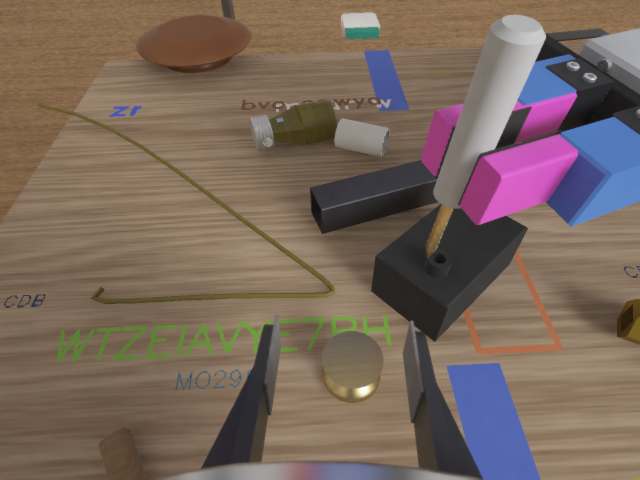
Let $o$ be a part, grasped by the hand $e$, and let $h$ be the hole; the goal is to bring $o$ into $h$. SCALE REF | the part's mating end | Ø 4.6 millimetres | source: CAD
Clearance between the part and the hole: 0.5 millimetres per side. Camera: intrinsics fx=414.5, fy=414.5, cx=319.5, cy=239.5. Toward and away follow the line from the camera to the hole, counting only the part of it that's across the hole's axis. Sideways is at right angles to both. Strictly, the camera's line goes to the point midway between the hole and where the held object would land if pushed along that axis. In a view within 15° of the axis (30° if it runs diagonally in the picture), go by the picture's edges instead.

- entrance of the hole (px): [439, 258]
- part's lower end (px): [427, 257]
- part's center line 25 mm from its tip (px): [442, 217]
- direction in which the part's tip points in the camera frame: [-0.03, 0.62, 0.79]
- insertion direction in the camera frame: [0.02, 0.67, 0.74]
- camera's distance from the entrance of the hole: 18.3 cm
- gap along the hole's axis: 1.4 mm
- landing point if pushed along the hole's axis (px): [426, 259]

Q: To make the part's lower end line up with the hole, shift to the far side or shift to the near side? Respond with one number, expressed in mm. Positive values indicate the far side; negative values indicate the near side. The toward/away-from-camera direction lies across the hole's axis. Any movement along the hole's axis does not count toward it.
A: 2.4

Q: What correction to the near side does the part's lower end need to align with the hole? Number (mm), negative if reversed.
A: -2.4

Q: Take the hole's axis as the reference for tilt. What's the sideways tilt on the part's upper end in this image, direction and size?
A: Right, 4°

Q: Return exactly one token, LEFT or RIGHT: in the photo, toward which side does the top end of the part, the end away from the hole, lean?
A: RIGHT

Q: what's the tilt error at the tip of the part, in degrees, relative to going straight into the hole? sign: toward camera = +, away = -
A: -2°
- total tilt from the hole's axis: 5 degrees
